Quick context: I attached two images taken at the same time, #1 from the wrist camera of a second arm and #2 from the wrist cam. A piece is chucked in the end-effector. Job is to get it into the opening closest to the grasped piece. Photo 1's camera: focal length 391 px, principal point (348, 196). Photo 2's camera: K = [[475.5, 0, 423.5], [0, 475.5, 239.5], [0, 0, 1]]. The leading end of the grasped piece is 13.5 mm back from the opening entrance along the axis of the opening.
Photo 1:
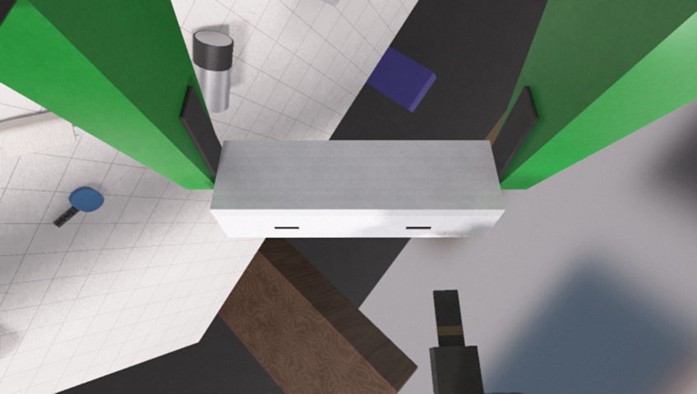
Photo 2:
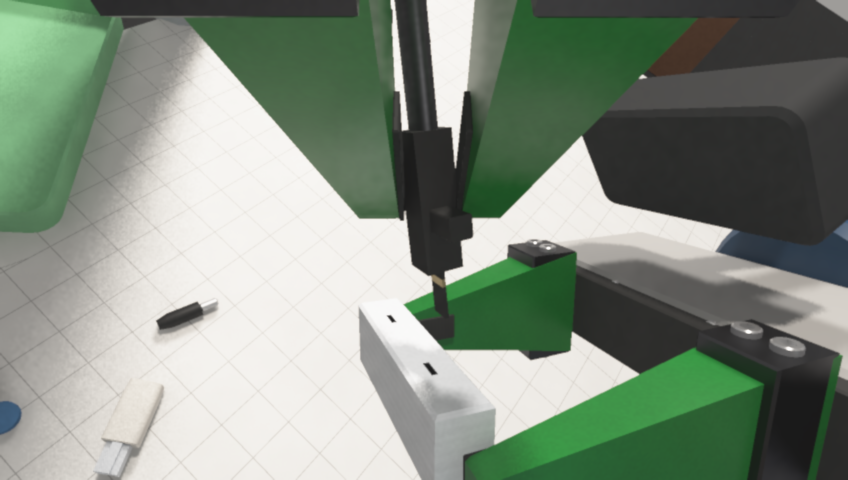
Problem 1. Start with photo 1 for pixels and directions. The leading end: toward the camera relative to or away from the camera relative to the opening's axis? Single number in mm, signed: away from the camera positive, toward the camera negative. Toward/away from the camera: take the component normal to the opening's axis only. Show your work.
Photo 1: leading end at (445, 290), opening at (418, 228)
Photo 2: leading end at (441, 314), opening at (430, 368)
Let g be the gap along the axis, d the offset away from photo 1's camera, and s the offset to the right in photo 1
s ≈ 3.8 mm
In photo 1 it looks 12.2 mm out along the axis: 0.91 g + 0.42 d - 0.01 s = 12.2
In photo 2 it looks 2.2 mm across the axis (right is positive): -0.83 d + 0.56 s = 2.2
Solving: g = 13.5 mm, d = -0.1 mm
Final answer: -0.1
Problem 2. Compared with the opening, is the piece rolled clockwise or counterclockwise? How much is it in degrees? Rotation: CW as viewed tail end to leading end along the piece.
4° counterclockwise
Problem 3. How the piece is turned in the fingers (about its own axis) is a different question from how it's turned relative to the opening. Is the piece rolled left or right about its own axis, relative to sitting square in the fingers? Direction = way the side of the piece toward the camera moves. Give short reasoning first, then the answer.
Across its leading end, its midline runs from (432, 290) to (457, 289)
Square in the fingers, that would run from (434, 289) to (455, 290)
So it's rolled about 25° left
Final answer: left
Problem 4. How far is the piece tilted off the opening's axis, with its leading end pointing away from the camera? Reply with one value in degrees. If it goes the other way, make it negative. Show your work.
Leading end at (445, 290)
10 mm back along its center line: (451, 346)
If it were straight, that would be at (451, 345)
The difference has a component of 1.1 px away from the camera
At about 0.91 px/mm, that's 1.1 / 0.91 = 1.2 mm
Its tail end leans asin(1.2 / 10) = 7° that way, so its leading end points toward the camera
Final answer: -7
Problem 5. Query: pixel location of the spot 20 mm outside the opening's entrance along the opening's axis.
(428, 326)
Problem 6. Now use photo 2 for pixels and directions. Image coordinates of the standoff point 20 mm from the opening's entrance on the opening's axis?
(430, 277)
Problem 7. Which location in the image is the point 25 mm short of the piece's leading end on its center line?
(429, 188)
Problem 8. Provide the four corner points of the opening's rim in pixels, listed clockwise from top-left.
(423, 363), (428, 362), (437, 373), (432, 374)
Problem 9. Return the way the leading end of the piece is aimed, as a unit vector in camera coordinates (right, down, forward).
[0.10, 0.95, 0.31]
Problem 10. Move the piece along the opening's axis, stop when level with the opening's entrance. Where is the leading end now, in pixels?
(441, 376)
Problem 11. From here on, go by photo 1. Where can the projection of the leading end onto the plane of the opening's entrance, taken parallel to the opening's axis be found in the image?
(437, 226)
